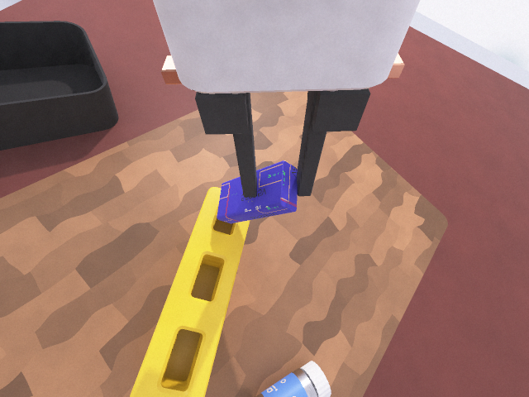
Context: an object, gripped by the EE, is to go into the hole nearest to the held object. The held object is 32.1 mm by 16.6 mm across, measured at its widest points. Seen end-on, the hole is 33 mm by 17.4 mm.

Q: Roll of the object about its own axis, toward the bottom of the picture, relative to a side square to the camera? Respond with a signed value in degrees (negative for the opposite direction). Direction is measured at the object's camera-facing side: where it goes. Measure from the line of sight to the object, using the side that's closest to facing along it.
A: -29
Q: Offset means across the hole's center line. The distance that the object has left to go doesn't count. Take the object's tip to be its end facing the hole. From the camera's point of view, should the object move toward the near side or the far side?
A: Toward the near side.
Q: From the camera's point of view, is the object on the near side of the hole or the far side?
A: The far side.
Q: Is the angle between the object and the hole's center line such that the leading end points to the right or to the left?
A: left
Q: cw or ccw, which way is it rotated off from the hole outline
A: ccw
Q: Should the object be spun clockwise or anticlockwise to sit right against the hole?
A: clockwise
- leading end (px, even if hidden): [227, 203]
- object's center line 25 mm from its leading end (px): [247, 197]
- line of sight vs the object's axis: 40°
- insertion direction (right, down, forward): [-0.28, 0.45, 0.85]
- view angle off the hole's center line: 25°
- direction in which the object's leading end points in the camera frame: [-0.73, 0.19, 0.66]
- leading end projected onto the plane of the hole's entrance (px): [224, 209]
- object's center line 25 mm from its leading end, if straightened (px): [231, 188]
